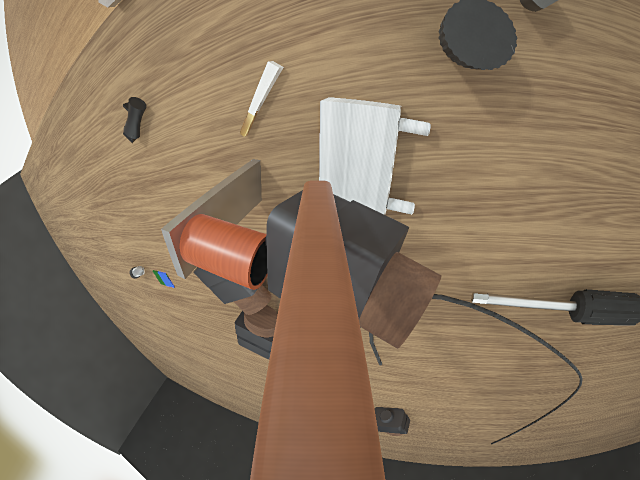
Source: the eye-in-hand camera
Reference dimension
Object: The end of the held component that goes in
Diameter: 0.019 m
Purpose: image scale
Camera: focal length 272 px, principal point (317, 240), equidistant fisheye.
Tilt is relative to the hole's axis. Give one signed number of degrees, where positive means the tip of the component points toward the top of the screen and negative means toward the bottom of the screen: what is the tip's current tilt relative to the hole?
12
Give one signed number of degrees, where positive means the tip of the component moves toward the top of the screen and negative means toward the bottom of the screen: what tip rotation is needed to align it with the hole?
-12
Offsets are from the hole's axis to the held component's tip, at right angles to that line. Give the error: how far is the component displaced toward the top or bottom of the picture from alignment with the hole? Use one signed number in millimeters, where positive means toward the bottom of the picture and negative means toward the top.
-13.8 mm
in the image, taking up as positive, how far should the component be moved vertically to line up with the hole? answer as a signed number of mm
-13.8 mm
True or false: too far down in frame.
False
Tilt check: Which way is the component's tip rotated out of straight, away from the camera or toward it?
The tip is rotated 9° away from the camera.
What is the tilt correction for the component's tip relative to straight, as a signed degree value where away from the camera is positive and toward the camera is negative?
-9°
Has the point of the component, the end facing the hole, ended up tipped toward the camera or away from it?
Away from it
